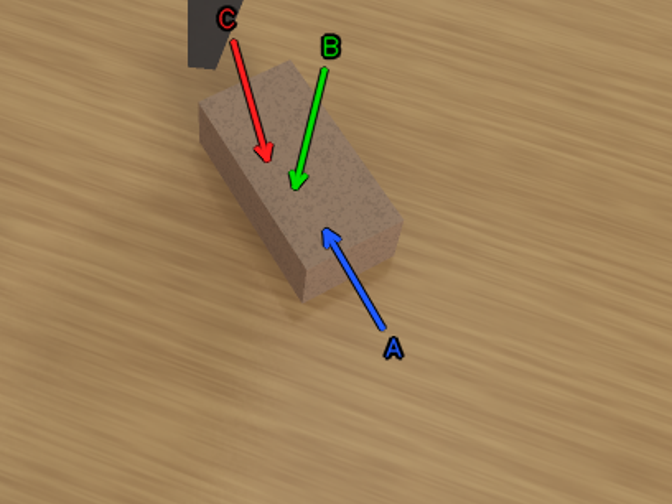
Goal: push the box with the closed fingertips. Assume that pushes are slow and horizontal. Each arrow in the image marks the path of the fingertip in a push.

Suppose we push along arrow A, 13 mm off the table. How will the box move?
It slides along with almost no turn.

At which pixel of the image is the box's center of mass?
(296, 178)

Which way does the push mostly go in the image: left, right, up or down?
up

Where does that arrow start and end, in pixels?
From (382, 328) to (325, 231)
